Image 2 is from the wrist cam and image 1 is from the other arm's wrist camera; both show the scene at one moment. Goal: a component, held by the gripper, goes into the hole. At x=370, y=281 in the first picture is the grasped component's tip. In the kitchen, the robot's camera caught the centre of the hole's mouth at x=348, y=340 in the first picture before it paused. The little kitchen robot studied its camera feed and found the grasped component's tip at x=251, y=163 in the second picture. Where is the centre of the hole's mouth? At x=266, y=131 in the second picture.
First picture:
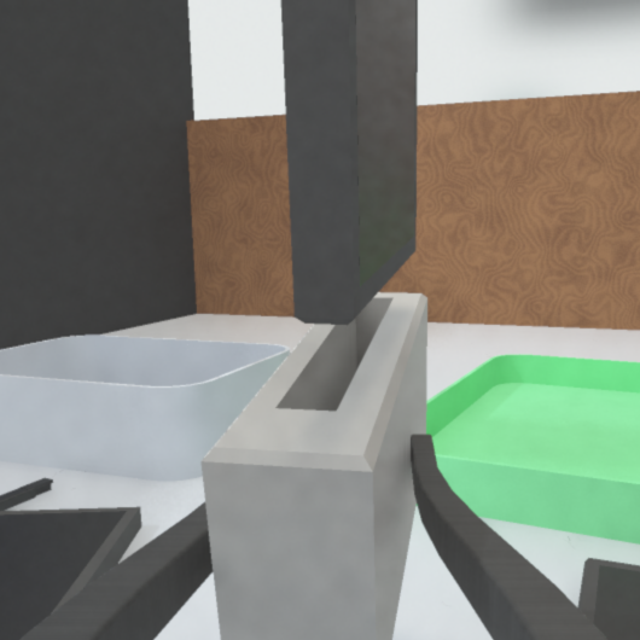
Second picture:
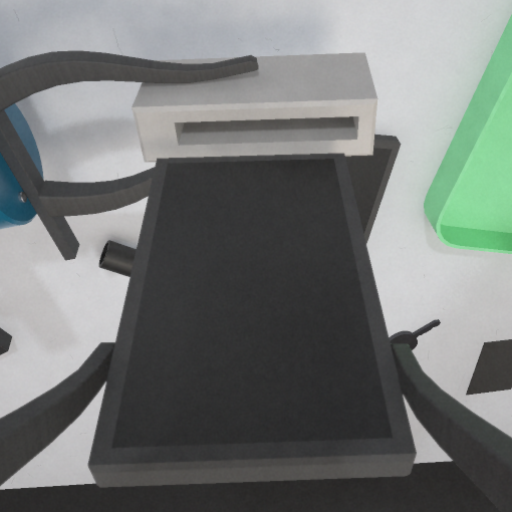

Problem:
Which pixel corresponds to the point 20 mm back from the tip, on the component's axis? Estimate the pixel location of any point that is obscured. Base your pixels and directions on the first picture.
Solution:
x=369, y=173

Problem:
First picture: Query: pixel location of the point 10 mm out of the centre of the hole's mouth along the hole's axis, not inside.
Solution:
x=346, y=293

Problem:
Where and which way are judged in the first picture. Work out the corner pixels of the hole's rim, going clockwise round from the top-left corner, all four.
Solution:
x=355, y=297, x=393, y=297, x=336, y=411, x=275, y=408

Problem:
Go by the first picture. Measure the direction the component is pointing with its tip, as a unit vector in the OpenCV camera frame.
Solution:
[0.01, 0.96, 0.28]

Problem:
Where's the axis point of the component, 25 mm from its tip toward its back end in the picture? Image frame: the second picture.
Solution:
x=251, y=202

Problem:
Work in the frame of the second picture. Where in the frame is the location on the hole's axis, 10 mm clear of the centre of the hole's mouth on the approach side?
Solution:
x=266, y=144

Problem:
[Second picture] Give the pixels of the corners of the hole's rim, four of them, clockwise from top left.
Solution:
x=174, y=122, x=359, y=116, x=357, y=139, x=178, y=145

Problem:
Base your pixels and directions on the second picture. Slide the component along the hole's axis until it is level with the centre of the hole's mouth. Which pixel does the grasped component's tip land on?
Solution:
x=252, y=145

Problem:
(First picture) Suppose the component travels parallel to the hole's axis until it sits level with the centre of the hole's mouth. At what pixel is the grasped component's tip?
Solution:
x=371, y=350

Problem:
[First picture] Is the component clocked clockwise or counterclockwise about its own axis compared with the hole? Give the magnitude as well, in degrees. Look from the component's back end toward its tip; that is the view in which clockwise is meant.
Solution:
2 degrees clockwise

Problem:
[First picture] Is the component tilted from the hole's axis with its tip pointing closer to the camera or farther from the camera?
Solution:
Closer

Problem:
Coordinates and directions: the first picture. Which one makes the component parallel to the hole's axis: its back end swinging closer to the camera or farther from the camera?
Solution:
Closer

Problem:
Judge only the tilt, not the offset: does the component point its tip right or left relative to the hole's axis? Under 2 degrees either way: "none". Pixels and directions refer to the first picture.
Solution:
none

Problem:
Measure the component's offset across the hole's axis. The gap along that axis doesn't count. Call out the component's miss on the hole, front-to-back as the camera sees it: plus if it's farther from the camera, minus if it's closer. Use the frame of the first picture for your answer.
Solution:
-6.8 mm

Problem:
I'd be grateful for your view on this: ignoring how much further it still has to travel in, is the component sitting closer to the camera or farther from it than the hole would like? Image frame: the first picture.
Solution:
closer

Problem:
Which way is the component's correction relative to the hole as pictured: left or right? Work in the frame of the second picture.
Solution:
Right

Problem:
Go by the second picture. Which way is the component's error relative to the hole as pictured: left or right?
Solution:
Left
